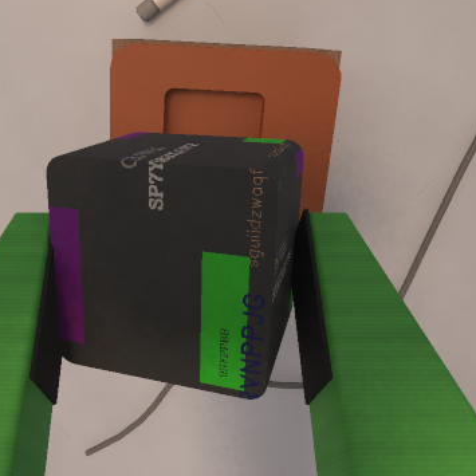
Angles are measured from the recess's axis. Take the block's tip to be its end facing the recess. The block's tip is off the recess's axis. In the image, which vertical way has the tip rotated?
Down
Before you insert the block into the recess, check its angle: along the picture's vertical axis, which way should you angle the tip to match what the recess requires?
Up
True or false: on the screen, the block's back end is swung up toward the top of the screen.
True
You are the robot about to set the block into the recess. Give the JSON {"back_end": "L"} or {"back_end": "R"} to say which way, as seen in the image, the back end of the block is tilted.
{"back_end": "L"}
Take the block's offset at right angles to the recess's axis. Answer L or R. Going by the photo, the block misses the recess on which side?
L
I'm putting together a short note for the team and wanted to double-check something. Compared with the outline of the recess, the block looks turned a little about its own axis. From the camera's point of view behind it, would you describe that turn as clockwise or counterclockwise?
Counterclockwise
